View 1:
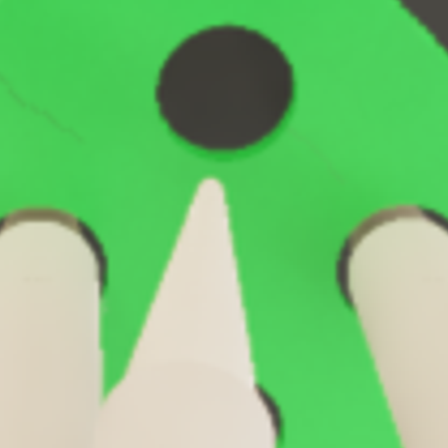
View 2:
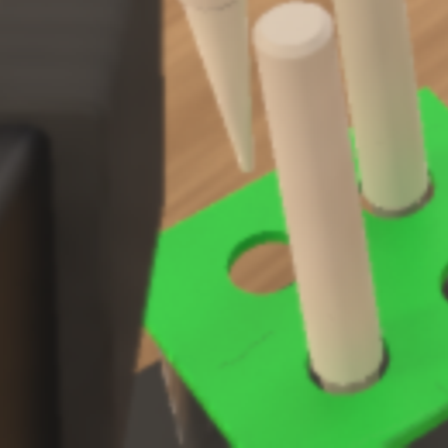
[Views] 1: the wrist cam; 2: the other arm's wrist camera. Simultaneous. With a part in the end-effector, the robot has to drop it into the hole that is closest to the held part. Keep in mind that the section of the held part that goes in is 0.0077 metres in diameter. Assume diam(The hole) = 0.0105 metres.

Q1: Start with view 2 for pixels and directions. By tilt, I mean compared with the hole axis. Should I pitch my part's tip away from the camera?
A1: No.
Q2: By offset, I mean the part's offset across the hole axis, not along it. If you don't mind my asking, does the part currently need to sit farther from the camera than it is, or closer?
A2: farther
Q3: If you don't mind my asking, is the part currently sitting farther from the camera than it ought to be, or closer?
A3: closer
